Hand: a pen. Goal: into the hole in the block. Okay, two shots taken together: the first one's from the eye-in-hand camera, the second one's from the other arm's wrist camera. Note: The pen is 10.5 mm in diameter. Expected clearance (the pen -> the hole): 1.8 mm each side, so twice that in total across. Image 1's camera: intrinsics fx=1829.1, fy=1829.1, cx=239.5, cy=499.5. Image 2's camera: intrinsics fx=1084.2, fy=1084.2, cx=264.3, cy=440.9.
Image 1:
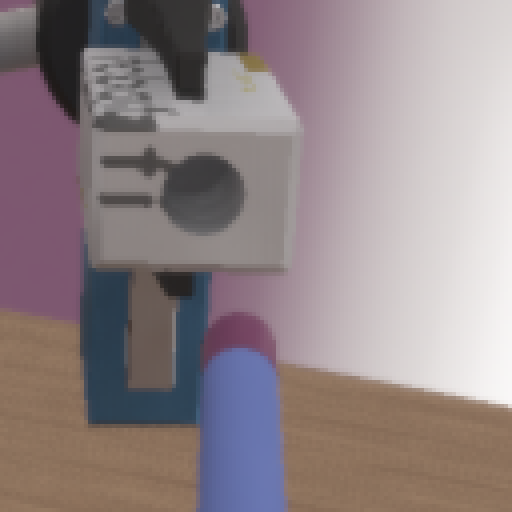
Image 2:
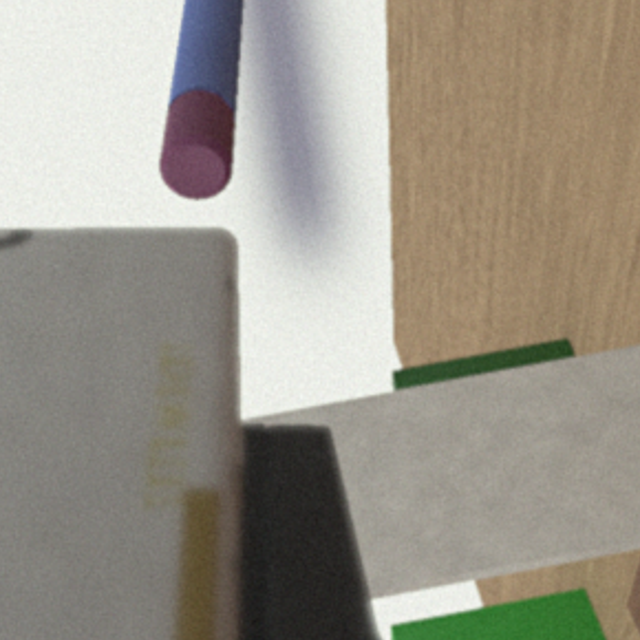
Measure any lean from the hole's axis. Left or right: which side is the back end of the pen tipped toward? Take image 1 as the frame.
Left

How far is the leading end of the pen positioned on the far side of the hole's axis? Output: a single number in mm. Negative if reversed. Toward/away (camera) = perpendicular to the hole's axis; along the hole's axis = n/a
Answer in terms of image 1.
7.1

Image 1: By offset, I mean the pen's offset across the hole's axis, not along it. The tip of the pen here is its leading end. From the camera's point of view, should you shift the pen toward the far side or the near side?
The near side
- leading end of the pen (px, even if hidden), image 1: (239, 344)
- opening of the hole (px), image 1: (203, 195)
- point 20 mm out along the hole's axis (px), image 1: (215, 230)
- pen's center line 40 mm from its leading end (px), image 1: (240, 462)
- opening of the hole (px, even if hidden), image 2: (103, 382)
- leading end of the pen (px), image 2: (195, 172)
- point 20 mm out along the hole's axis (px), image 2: (121, 282)
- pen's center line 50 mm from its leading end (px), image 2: (212, 18)
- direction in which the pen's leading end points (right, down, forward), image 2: [-0.01, 0.71, -0.71]
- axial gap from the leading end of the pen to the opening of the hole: 51.3 mm
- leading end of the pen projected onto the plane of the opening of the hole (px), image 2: (176, 386)
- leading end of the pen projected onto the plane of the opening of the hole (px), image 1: (204, 238)
